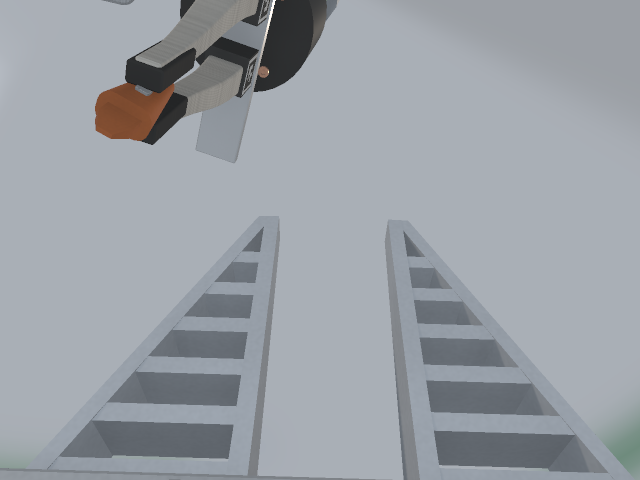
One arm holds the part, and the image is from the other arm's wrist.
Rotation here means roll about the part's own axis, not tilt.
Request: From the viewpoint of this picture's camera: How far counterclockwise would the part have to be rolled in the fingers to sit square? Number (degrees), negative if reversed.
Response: +13.2
